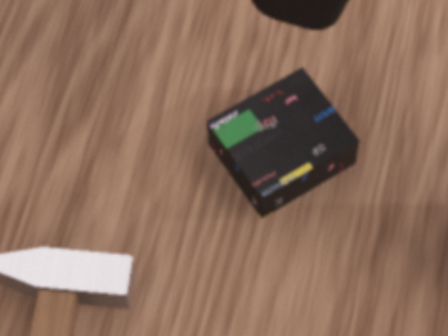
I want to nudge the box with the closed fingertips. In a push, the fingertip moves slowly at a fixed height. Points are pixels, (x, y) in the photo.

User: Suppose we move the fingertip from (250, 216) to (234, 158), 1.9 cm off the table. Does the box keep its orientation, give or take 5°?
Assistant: No
